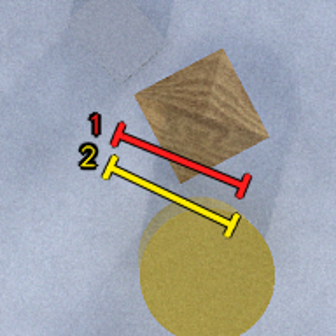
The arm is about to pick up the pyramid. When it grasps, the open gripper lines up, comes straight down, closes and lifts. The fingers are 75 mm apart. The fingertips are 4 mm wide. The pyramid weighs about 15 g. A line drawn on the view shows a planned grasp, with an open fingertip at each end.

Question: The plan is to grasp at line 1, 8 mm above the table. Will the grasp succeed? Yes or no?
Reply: No
